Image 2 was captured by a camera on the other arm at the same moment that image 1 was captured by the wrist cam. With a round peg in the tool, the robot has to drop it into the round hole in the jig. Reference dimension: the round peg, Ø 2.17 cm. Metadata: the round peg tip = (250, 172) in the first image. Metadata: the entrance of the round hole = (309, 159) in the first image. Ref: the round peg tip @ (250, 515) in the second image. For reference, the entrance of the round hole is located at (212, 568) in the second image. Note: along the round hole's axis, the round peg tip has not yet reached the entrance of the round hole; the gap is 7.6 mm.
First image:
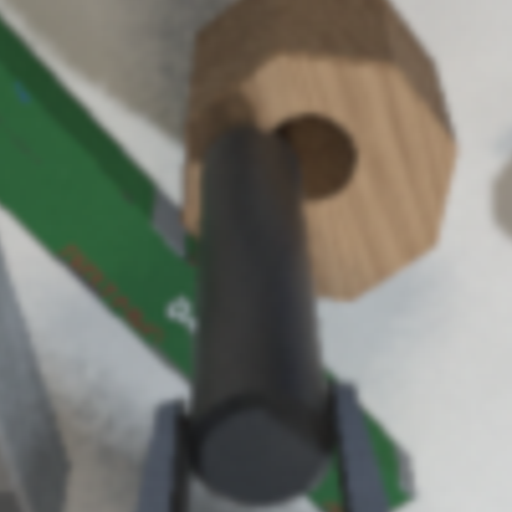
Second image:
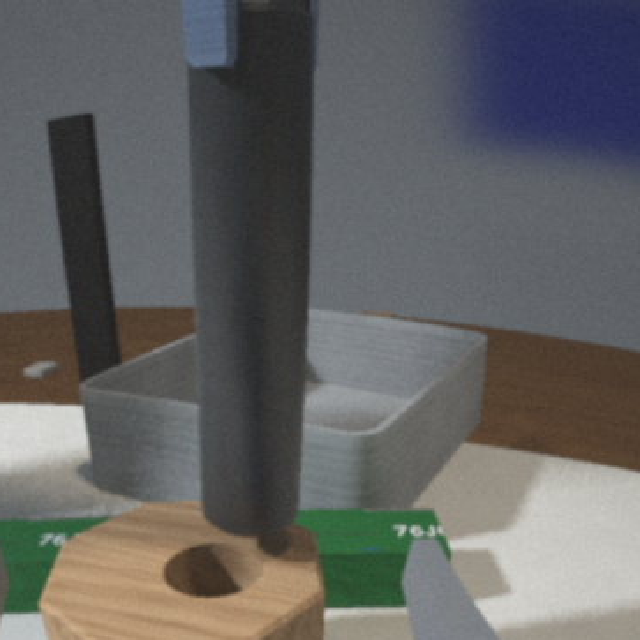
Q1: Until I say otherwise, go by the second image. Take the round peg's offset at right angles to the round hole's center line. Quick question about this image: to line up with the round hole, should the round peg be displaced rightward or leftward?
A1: It should be displaced leftward.
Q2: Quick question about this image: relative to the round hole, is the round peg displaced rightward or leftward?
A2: It's displaced rightward.
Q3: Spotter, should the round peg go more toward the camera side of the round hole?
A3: Yes
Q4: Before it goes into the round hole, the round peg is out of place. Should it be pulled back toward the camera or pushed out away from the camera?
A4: Pulled back
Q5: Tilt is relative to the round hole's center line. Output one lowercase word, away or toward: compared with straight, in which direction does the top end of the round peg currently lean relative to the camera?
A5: toward
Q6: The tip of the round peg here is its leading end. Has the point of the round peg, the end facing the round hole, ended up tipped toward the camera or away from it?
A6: Away from it
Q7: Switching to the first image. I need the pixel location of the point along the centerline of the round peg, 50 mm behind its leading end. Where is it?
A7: (254, 281)
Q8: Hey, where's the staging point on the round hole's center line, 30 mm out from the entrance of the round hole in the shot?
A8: (313, 227)
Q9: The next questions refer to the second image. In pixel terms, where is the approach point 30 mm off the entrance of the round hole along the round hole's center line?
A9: (202, 441)
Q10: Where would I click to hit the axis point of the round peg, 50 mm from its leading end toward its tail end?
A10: (251, 295)
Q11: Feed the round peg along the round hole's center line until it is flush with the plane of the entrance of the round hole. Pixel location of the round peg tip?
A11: (251, 544)
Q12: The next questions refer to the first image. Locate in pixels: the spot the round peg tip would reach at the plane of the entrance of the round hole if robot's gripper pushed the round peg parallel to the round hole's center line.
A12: (251, 156)
